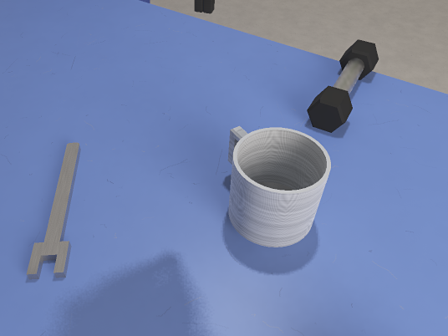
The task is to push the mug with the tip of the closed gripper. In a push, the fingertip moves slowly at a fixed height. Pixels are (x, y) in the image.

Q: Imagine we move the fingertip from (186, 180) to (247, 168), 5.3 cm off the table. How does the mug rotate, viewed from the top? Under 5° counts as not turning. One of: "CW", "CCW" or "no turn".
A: CW
